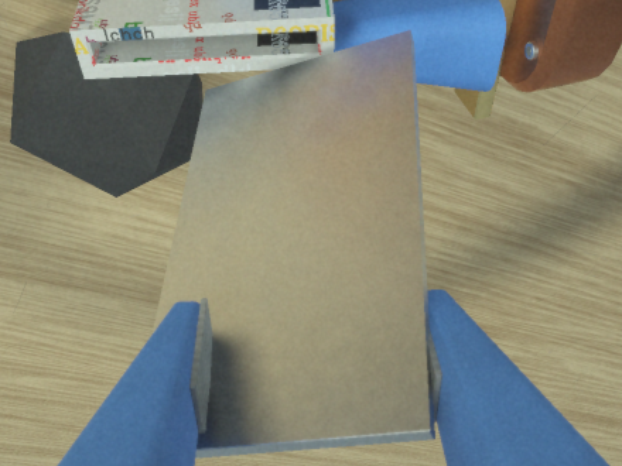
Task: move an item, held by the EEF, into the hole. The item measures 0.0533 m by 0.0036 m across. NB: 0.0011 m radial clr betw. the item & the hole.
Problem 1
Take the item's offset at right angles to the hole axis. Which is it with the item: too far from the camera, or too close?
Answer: Too far from the camera, 2.0 mm.
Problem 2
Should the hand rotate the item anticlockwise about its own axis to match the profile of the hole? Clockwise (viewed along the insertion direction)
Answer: no
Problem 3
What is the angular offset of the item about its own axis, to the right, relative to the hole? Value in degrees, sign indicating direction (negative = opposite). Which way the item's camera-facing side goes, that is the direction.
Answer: -19.7
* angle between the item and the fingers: 18.1 degrees
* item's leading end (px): [305, 66]
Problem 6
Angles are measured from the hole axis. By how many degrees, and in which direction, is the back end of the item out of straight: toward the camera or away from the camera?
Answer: 4.9°, away from the camera
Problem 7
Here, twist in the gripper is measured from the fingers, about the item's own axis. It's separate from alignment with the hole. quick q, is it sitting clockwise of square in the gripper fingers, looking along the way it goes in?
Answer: no
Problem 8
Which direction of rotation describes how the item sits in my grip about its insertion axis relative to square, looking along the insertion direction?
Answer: Counterclockwise
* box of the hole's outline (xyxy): [89, 32, 318, 65]
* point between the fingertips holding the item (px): [310, 315]
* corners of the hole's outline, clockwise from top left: [89, 44], [318, 32], [318, 54], [95, 65]
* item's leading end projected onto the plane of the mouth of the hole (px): [304, 58]
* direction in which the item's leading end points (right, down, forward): [0.07, -0.82, 0.57]
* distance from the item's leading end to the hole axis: 24.5 mm
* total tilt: 7.5 degrees
